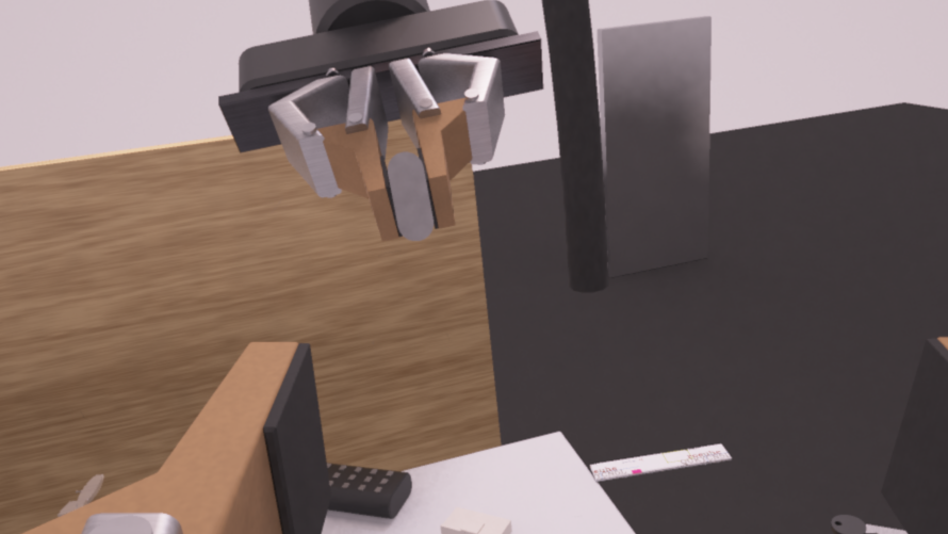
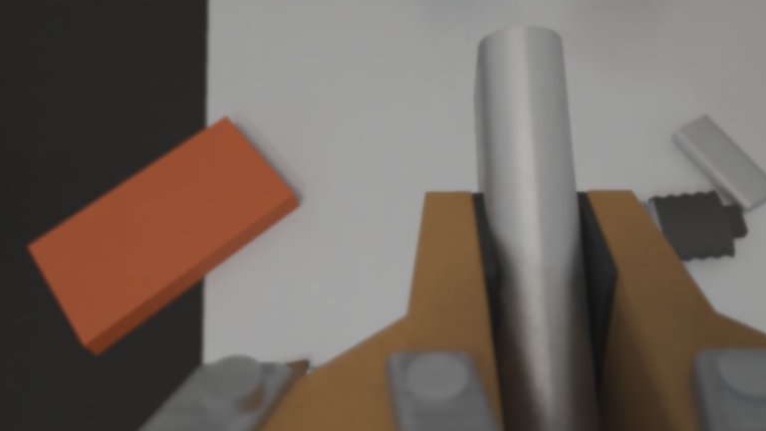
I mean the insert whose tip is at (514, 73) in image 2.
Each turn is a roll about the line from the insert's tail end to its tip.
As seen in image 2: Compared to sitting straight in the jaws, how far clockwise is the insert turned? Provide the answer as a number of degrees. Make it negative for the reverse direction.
-2
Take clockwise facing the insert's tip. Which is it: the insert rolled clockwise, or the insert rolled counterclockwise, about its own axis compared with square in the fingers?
Clockwise
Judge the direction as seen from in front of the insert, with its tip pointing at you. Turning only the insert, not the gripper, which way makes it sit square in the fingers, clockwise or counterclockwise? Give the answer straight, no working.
Counterclockwise
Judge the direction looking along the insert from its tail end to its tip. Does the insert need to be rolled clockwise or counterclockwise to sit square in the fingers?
Clockwise
